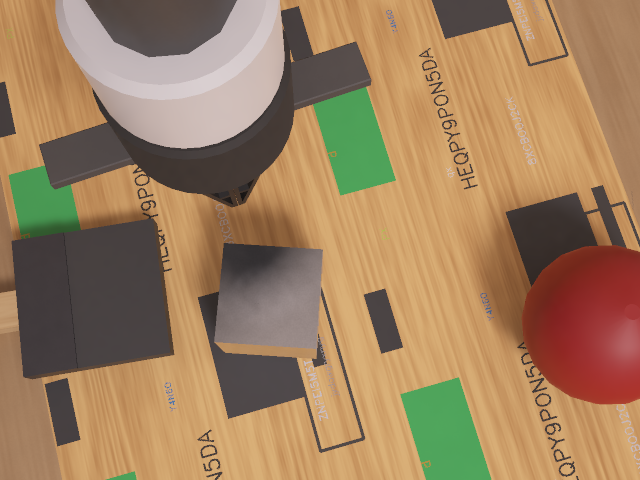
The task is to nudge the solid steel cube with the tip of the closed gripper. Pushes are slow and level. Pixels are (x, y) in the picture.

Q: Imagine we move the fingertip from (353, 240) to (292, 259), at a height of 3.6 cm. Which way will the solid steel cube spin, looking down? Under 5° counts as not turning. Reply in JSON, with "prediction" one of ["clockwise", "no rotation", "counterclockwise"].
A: {"prediction": "counterclockwise"}
